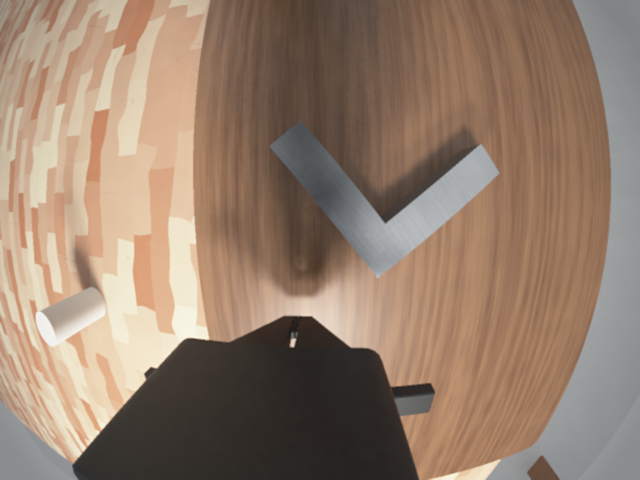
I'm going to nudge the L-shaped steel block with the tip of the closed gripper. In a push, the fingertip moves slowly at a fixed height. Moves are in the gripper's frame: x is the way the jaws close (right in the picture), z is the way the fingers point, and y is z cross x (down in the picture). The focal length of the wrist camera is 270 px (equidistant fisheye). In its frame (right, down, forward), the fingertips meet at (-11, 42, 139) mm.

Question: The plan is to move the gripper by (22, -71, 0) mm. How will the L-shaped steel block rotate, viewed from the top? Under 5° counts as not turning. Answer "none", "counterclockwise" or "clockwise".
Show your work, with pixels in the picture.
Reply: The push goes from (298, 318) to (342, 180).
In the picture, it goes mostly up.
The center of mass is at (386, 197).
The push's line passes left of the center of mass.
Pushing up, left of the center of mass, turns it clockwise.
Answer: clockwise
